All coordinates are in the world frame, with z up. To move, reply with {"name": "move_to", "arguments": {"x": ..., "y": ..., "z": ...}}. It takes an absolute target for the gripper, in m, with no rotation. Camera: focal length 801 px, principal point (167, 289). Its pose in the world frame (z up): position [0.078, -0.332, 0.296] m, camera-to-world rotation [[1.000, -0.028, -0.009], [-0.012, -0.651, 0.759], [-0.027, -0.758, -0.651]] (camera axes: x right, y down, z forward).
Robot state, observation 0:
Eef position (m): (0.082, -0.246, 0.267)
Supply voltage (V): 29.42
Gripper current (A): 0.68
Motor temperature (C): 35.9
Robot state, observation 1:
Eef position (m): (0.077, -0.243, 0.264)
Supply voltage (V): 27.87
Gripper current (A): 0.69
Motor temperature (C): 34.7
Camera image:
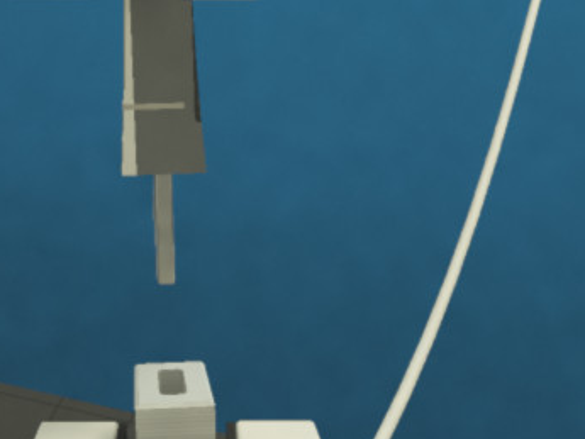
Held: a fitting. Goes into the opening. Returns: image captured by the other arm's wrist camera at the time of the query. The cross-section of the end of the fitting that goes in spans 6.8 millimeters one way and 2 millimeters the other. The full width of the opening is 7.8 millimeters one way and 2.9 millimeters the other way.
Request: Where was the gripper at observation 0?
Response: (0.082, -0.246, 0.267)

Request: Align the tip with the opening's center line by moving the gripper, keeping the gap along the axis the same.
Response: {"name": "move_to", "arguments": {"x": 0.078, "y": -0.253, "z": 0.269}}
